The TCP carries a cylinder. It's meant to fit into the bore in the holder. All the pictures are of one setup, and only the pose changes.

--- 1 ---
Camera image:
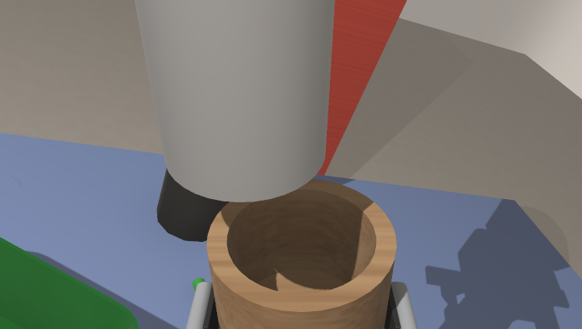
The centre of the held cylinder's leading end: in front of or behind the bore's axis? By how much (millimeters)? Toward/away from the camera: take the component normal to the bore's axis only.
behind, 2.3 mm
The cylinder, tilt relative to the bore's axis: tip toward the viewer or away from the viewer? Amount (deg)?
away, 2°
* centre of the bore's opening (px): x=301, y=235
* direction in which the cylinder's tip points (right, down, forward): [-0.01, 0.76, 0.65]

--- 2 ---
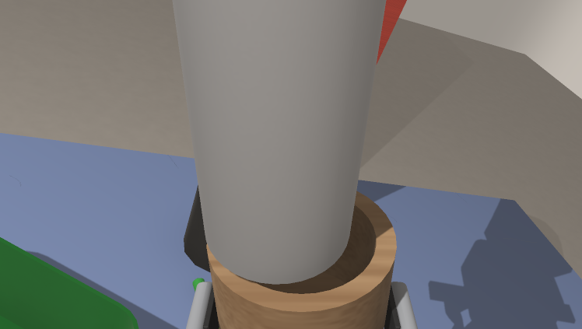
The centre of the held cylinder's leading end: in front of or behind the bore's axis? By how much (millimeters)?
behind, 0.6 mm
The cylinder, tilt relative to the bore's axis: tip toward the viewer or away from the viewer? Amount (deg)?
away, 6°
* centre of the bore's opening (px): x=301, y=235
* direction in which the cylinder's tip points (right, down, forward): [-0.03, 0.72, 0.70]

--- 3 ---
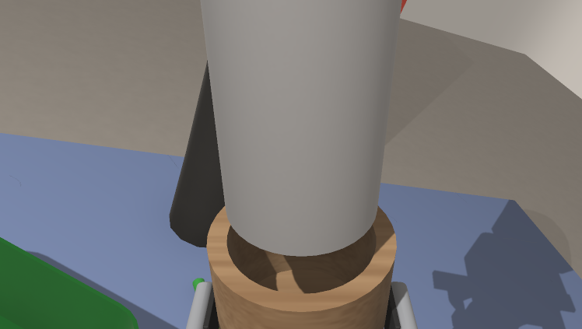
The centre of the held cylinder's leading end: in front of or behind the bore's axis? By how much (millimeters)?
0.0 mm
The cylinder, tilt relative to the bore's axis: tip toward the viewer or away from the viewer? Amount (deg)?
0°
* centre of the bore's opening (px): x=301, y=235
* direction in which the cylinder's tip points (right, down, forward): [0.01, 0.78, 0.62]
